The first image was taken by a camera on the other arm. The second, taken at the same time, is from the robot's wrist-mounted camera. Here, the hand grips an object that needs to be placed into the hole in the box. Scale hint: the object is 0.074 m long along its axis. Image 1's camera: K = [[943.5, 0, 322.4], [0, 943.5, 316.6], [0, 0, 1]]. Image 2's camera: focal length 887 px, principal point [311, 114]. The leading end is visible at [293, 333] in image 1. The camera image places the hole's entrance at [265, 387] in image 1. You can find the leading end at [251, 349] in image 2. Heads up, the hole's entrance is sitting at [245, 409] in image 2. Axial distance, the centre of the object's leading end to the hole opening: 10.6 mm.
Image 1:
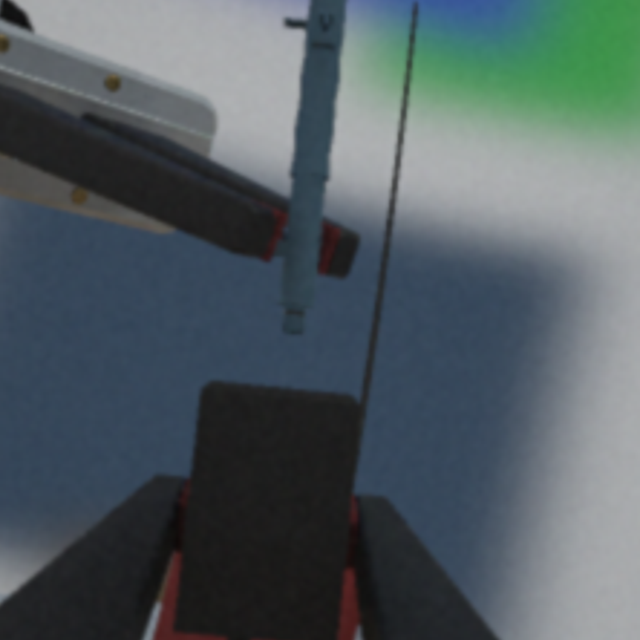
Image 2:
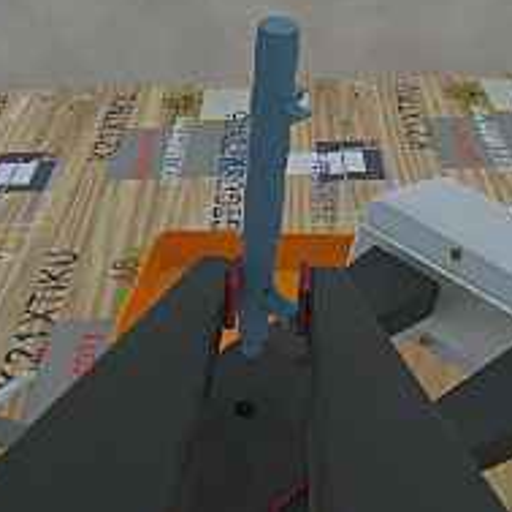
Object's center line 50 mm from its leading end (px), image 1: [320, 75]
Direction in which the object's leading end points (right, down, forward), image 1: [-0.10, 0.99, -0.10]
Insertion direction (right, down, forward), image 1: [-0.10, 0.99, -0.10]
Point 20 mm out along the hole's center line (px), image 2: [251, 337]
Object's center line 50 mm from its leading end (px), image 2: [268, 145]
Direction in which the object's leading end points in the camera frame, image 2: [-0.10, 0.86, 0.49]
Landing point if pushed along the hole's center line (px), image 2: [248, 385]
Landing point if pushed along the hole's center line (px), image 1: [287, 389]
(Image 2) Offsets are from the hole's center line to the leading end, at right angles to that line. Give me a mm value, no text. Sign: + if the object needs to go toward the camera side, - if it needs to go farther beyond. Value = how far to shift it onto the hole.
6
